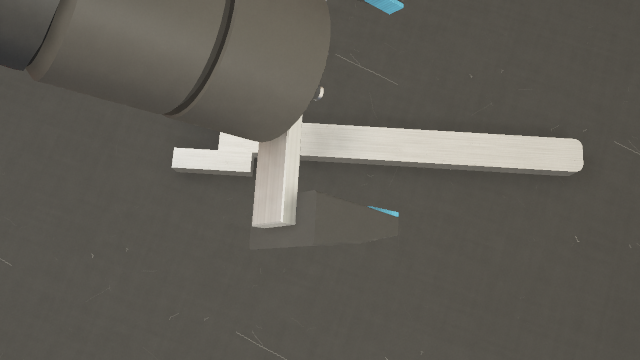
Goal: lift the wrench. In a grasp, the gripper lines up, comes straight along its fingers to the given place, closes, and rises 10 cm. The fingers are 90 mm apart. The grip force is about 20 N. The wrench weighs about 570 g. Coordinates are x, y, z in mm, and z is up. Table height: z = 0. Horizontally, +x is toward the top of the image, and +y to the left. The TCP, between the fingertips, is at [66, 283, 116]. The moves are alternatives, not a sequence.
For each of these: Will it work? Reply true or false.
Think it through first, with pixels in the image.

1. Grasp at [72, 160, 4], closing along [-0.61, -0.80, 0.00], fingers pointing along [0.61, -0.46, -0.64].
Open fingertips: [505, 120] and [627, 204]
Their height above the table: 4 mm
Way in: a finger hits the wrench at [490, 133].
Answer: false

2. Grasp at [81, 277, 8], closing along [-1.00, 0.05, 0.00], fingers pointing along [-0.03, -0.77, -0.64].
Open fingertips: [379, 216] and [382, 77]
Their height above the table: 8 mm
Way in: clear.
The fingers overlap it by 12 mm from their tips.
Width at the pads: 20 mm
Once gripped, the pads press on it head-on.
Weight: about 570 g
Center of mass: [359, 145]
The pads can hold that.
Answer: true
